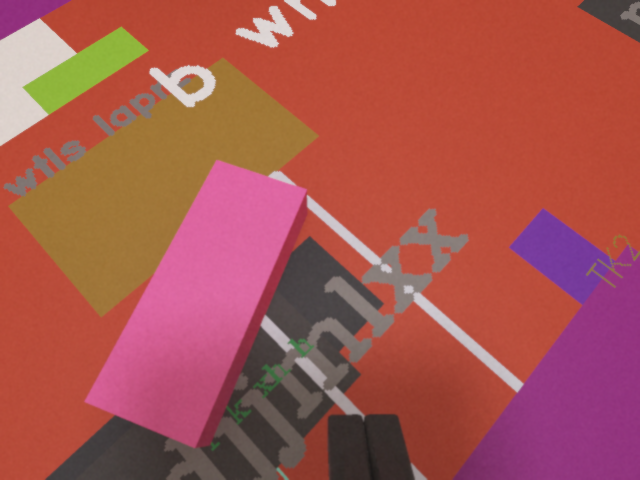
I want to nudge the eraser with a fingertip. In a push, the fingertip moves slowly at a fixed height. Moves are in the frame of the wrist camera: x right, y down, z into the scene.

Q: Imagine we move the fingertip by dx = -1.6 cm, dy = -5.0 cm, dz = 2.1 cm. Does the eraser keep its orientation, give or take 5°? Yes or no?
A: No

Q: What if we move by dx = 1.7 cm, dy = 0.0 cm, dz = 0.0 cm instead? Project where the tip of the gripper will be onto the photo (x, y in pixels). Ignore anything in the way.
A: [444, 428]

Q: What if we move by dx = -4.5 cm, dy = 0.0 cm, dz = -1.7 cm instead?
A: [95, 473]

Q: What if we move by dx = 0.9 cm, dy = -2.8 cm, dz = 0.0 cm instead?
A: [406, 291]
